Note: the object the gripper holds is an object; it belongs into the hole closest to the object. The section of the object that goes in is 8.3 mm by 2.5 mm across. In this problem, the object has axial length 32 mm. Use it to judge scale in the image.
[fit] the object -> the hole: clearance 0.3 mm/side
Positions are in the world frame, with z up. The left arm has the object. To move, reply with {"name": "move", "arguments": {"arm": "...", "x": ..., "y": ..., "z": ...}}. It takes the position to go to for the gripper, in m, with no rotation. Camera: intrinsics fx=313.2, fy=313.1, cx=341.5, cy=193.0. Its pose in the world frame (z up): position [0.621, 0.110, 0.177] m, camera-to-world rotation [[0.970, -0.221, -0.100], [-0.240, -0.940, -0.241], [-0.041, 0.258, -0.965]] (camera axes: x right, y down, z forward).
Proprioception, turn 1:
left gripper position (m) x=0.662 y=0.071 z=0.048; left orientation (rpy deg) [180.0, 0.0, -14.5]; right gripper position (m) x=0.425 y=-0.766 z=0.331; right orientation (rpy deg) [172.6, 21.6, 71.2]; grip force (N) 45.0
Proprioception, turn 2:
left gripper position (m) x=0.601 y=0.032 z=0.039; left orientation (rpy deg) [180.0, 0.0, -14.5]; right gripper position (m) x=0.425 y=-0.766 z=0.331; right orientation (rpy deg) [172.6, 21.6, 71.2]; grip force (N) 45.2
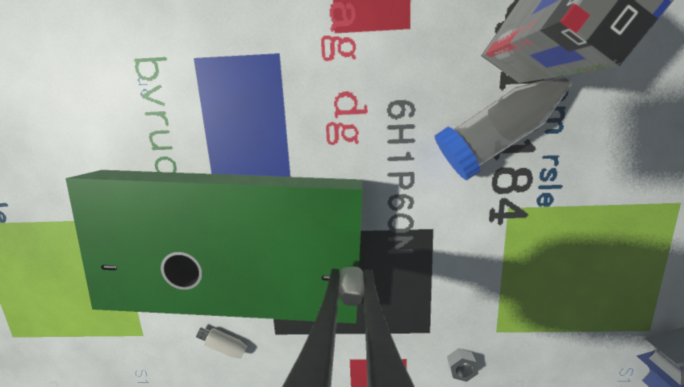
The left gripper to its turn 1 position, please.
{"name": "move", "arguments": {"arm": "left", "x": 0.662, "y": 0.071, "z": 0.048}}
